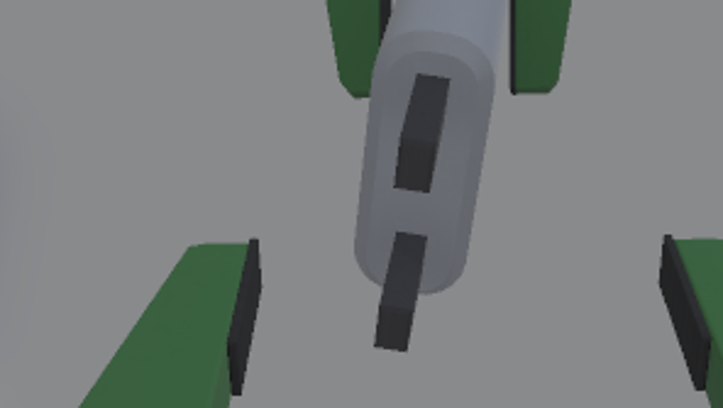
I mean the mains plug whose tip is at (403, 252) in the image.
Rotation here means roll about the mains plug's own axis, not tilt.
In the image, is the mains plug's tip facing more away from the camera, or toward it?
toward

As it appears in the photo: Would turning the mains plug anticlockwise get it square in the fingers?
yes

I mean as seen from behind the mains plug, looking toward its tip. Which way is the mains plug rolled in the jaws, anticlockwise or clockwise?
anticlockwise

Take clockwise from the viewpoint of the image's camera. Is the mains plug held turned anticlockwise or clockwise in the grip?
clockwise
